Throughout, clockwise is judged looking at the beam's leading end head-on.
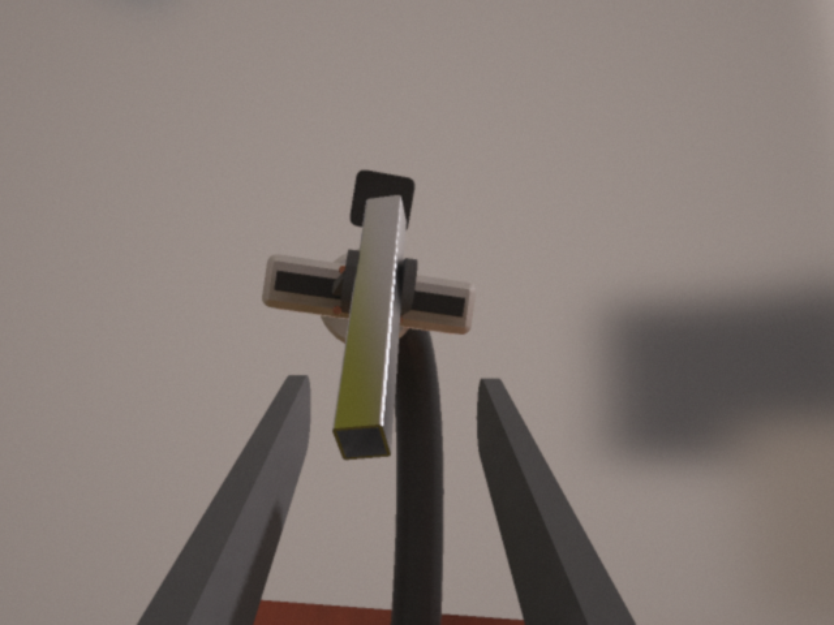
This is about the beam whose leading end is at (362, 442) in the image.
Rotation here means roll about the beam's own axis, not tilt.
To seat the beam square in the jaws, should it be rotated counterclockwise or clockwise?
Clockwise
